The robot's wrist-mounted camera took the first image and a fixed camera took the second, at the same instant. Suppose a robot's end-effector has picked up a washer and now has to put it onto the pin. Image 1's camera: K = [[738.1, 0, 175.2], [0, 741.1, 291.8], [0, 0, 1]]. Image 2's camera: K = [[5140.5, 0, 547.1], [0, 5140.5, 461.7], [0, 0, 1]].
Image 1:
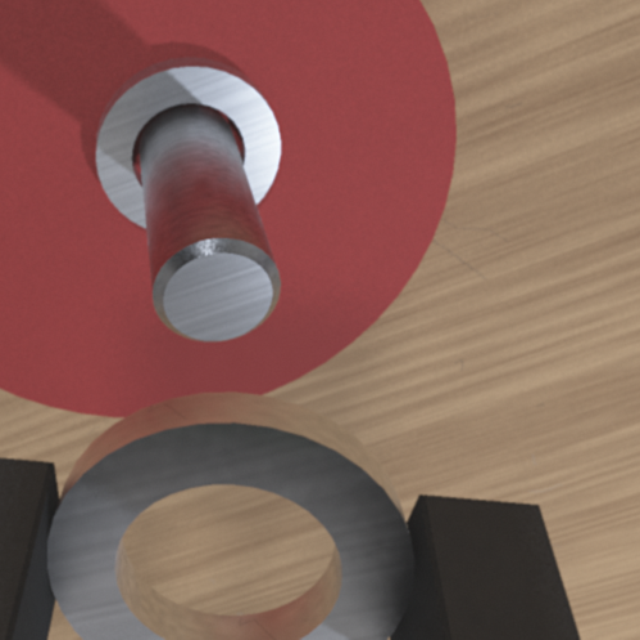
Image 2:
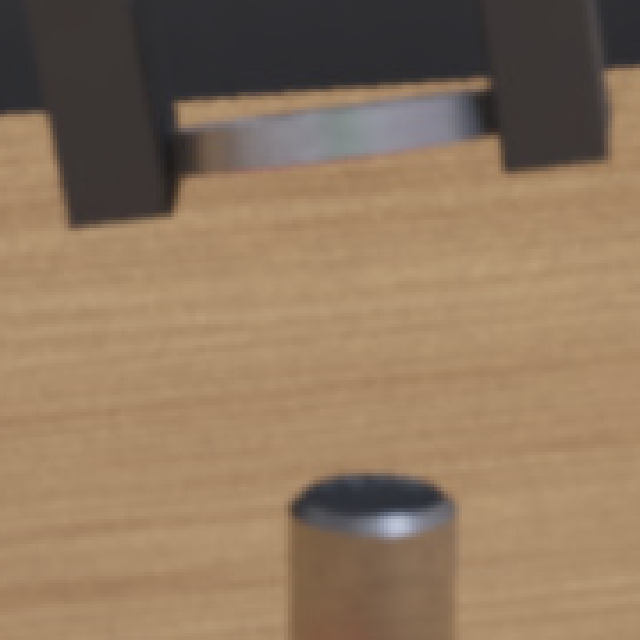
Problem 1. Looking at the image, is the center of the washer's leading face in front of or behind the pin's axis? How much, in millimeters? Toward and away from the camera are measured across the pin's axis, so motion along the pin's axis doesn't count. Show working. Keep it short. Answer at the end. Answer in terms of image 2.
Image 2: leading end at (340, 156), pin at (373, 494)
Image 1: leading end at (227, 537), pin at (218, 298)
Let g be the gap along the axis, d the offset away from image 2's camera, and s the offset to the right in image 2
s ≈ -4.4 mm
In image 2 it looks 40.9 mm out along the axis: 0.95 g + 0.31 d = 40.9
In image 1 it looks 27.4 mm out along the axis: 0.62 g - 0.77 d + 0.13 s = 27.4
Solving: g = 43.5 mm, d = -1.3 mm
=> In front, 1.3 mm
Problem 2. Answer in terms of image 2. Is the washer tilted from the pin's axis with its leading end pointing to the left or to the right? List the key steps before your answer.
Leading end at (340, 156)
10 mm back along its center line: (329, 74)
If it were straight, that would be at (340, 76)
The difference has a component of 11.7 px to the left
At about 8.29 px/mm, that's 11.7 / 8.29 = 1.4 mm
Its tail end leans asin(1.4 / 10) = 8° that way, so its leading end points to the right
=> Right
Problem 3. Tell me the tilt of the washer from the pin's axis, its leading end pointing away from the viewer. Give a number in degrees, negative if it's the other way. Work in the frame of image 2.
-13
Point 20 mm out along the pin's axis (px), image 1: (235, 385)
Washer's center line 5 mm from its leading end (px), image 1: (227, 570)
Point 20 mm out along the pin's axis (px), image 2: (374, 340)
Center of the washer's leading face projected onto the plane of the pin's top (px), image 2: (337, 498)
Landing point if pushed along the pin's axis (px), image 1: (191, 307)
